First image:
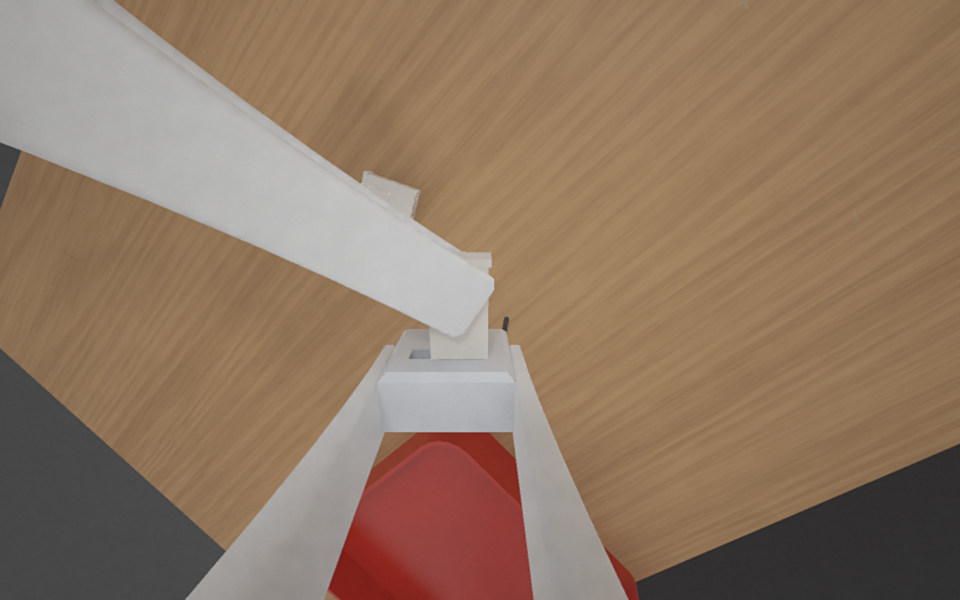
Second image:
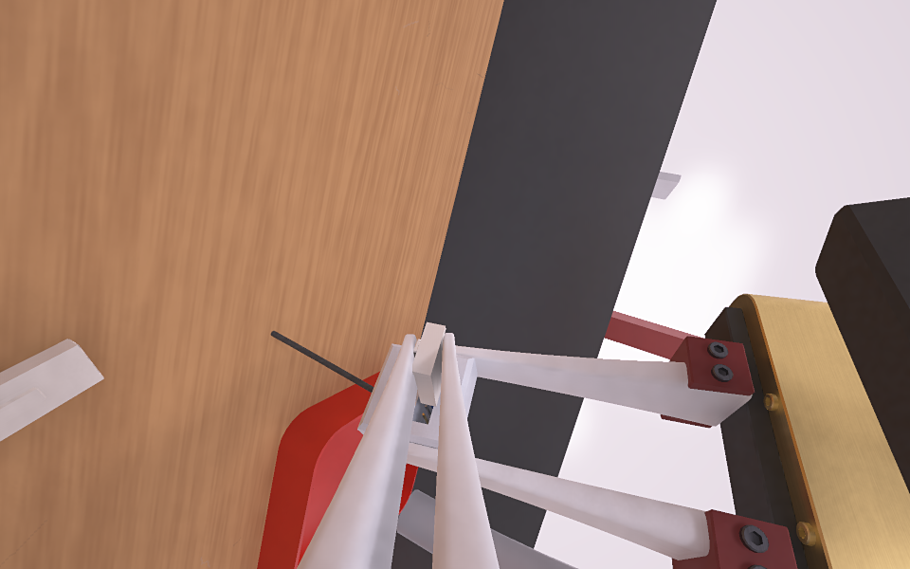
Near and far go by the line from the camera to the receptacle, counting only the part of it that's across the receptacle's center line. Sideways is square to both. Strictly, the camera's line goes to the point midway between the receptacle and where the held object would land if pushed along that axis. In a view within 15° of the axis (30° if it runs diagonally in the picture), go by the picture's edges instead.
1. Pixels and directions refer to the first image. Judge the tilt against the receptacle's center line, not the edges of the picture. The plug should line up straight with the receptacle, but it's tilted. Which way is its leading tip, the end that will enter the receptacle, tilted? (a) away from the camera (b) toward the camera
a
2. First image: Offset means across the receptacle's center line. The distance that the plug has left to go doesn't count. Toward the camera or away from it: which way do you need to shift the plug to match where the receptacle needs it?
Away
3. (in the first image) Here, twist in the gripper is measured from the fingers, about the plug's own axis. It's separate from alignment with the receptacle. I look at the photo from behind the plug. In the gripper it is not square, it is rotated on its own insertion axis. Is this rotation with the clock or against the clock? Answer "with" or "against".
with
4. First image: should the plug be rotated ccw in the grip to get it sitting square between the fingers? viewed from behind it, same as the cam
yes
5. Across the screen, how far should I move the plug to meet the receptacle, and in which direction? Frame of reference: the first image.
5.6 mm to the left
